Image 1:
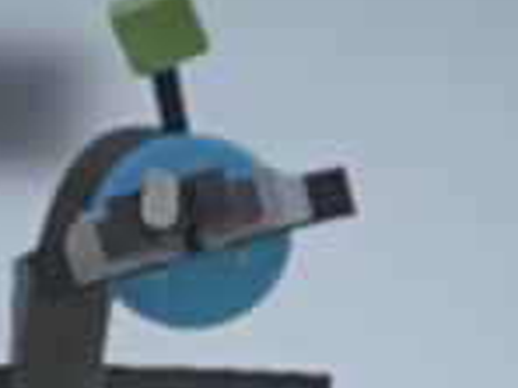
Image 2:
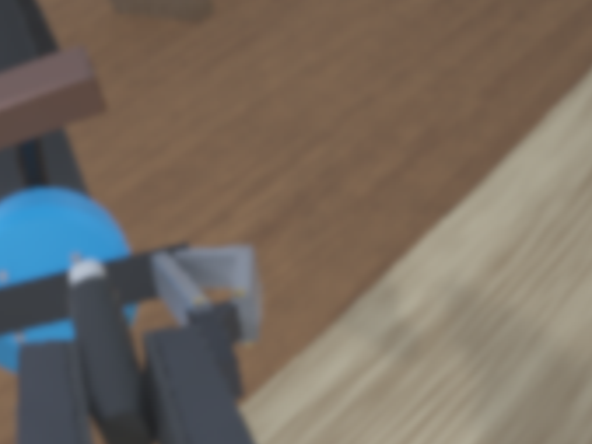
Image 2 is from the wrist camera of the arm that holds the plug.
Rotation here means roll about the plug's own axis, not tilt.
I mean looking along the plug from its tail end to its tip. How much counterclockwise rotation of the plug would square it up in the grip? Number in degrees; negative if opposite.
-18
